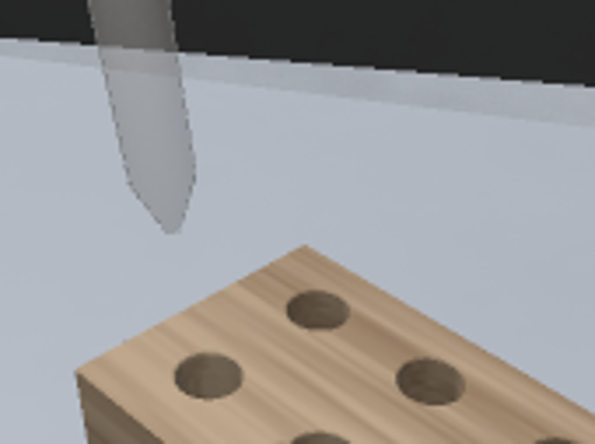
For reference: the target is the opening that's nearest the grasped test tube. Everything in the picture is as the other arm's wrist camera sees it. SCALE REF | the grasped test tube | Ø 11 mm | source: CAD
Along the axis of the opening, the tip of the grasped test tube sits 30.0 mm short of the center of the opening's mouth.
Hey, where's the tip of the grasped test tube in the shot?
x=172, y=229

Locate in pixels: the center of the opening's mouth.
x=209, y=375

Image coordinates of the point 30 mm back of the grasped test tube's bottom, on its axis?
x=138, y=51

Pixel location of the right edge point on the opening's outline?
x=243, y=373

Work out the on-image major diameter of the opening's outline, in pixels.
69 px

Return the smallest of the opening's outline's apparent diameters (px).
45 px

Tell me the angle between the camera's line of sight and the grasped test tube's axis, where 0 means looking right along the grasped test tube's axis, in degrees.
57°

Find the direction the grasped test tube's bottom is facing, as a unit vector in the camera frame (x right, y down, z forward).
[0.09, 0.67, 0.74]

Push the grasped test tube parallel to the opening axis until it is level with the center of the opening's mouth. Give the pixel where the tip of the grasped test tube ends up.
x=181, y=366

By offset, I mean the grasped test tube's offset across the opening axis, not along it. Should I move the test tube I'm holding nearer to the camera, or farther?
I should move it nearer.

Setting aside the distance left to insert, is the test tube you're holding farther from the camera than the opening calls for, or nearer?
Farther

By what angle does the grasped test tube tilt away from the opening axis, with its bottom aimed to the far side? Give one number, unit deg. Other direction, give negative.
1

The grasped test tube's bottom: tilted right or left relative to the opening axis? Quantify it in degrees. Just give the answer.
right, 6°

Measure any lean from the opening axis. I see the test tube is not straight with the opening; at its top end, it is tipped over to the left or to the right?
It is tipped to the left.
